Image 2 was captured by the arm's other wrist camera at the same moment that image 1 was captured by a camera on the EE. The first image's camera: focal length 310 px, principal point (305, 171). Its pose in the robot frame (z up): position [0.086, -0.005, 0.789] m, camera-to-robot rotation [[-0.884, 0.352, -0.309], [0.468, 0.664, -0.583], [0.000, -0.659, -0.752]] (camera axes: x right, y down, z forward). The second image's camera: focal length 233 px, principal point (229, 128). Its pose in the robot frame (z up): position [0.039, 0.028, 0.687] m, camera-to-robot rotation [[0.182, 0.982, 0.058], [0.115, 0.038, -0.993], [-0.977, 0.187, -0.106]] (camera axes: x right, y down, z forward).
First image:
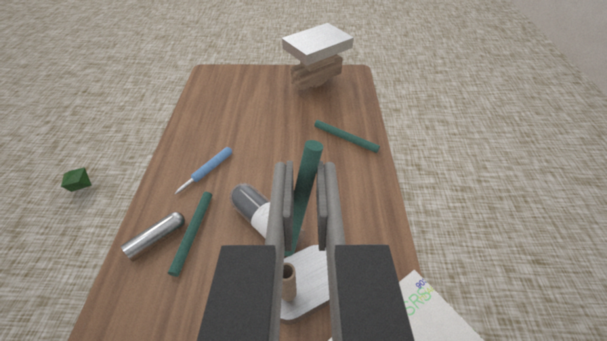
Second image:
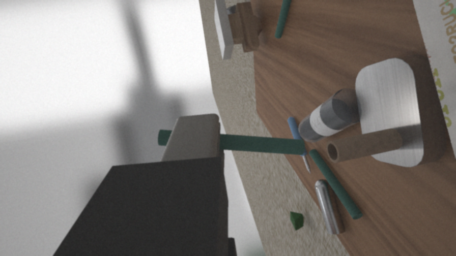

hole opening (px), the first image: (285, 271)
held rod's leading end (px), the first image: (287, 250)
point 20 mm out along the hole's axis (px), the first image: (283, 253)
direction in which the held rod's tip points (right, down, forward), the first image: [-0.19, 0.77, 0.61]
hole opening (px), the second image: (332, 151)
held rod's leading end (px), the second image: (301, 147)
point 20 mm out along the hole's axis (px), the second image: (290, 160)
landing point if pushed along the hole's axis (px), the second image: (325, 142)
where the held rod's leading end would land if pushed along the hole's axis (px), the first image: (288, 260)
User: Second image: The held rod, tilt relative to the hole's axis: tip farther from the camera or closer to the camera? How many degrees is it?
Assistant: closer, 1°
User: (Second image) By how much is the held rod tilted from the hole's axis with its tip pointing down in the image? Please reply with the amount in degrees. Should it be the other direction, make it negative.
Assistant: 15
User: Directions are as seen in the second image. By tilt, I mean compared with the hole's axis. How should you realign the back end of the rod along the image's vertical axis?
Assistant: Tilt it down
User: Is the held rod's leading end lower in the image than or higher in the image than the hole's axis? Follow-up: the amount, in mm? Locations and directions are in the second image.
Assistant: higher, 5 mm
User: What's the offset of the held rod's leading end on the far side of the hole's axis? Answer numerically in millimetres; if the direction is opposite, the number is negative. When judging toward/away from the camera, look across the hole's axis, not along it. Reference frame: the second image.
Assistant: 4
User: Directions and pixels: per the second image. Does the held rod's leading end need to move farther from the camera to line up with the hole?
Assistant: no
